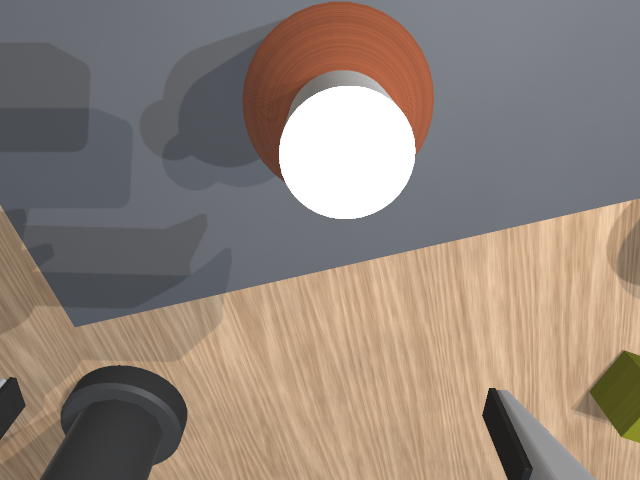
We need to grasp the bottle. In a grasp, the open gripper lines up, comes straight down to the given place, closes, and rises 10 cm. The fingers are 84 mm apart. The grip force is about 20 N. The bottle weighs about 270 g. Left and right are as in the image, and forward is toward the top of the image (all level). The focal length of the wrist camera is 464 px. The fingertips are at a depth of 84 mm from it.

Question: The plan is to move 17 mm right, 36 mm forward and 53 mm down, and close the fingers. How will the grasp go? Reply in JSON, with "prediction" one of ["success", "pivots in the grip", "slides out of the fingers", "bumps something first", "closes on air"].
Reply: {"prediction": "success"}
